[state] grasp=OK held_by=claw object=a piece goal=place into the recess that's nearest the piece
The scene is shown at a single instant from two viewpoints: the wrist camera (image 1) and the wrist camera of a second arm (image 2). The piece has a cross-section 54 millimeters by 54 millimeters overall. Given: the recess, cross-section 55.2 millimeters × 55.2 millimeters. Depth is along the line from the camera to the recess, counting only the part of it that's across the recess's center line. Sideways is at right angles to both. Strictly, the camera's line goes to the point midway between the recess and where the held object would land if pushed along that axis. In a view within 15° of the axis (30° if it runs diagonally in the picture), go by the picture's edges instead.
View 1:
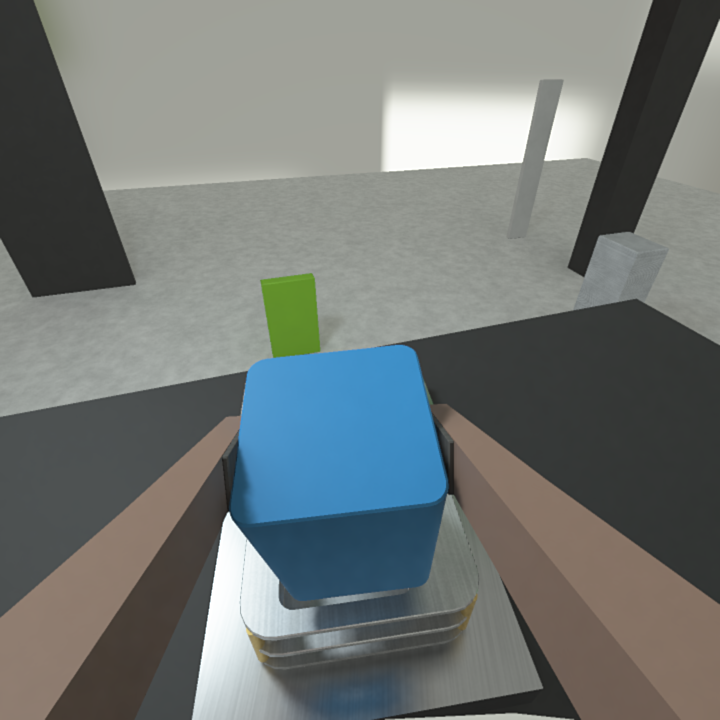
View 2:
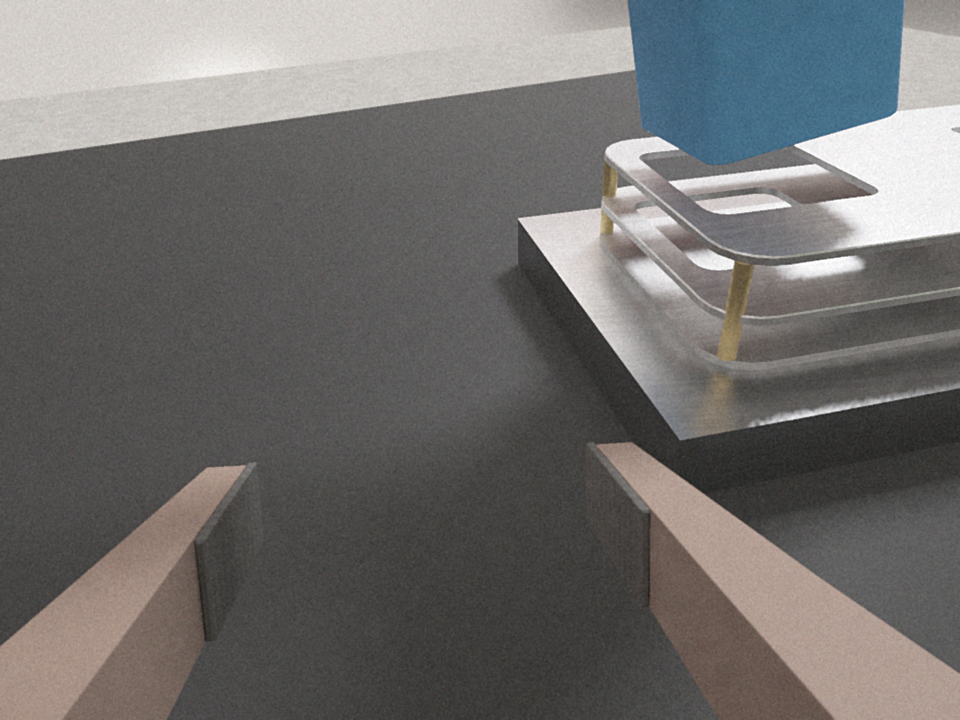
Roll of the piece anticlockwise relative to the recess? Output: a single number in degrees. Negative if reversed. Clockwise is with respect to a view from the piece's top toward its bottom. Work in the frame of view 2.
-2.6
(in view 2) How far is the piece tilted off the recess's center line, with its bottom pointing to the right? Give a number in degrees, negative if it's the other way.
11.4
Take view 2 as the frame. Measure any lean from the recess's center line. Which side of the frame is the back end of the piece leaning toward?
Left
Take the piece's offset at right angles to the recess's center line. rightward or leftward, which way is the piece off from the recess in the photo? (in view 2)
leftward
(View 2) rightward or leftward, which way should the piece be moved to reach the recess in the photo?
rightward
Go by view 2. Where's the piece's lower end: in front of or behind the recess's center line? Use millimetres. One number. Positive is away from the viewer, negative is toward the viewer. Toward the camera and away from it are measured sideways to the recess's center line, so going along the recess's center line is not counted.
-7.1
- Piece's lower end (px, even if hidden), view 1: (355, 521)
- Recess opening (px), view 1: (342, 536)
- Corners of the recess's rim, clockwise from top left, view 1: (282, 491), (391, 478), (416, 591), (277, 612)
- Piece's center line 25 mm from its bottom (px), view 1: (350, 496)
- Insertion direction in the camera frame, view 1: [-0.01, 0.80, 0.60]
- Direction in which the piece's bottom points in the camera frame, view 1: [0.05, 0.67, 0.74]
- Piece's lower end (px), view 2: (757, 120)
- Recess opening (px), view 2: (750, 172)
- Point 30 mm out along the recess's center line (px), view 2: (769, 71)
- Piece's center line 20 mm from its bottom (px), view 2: (755, 48)
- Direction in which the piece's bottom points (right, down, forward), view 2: [0.22, 0.83, 0.51]
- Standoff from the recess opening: 17.9 mm
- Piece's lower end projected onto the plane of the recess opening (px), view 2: (747, 180)
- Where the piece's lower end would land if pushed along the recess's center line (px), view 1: (355, 544)
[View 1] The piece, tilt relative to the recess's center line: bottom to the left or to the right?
Right
